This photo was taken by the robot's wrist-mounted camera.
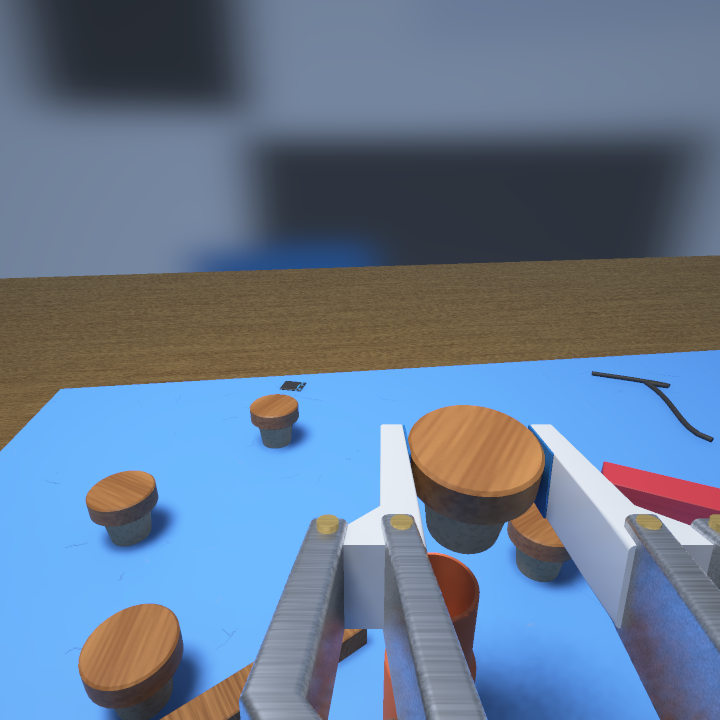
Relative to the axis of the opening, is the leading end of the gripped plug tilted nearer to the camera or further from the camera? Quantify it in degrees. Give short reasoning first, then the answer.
Leading end at [462, 523]
30 mm back along its center line: [473, 454]
If it were straight, that would be at [470, 445]
The difference has a component of 7.7 px nearer to the camera
At about 1.85 px/mm, that's 7.7 / 1.85 = 4.2 mm
Its tail end leans asin(4.2 / 30) = 8° that way, so its leading end points further from the camera
So: further, 8°
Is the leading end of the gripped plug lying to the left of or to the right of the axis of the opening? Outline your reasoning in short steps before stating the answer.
Leading end at [462, 523], opening at [436, 584]
Gap along the axis ≈ 33.0 mm
Pushed straight in, it lands at [454, 596]
Its miss has a component of 19.6 px to the right
Scale that way ≈ 2.86 px/mm
Offset = 19.6 / 2.86 = 6.9 mm
So: right
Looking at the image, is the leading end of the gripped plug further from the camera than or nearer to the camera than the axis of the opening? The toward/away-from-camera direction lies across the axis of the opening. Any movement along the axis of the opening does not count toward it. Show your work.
Leading end at [462, 523], opening at [436, 584]
Gap along the axis ≈ 33.0 mm
Pushed straight in, it lands at [454, 596]
Its miss has a component of 8.5 px nearer to the camera
Scale that way ≈ 2.26 px/mm
Offset = 8.5 / 2.26 = 3.8 mm
So: nearer
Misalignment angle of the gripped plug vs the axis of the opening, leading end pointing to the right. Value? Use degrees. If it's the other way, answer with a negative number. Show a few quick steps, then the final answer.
Leading end at [462, 523]
30 mm back along its center line: [473, 454]
If it were straight, that would be at [470, 445]
The difference has a component of 3.7 px to the right
At about 3.44 px/mm, that's 3.7 / 3.44 = 1.1 mm
Its tail end leans asin(1.1 / 30) = 2° that way, so its leading end points to the left
So: -2
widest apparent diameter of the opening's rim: 79 px
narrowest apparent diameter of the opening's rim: 62 px
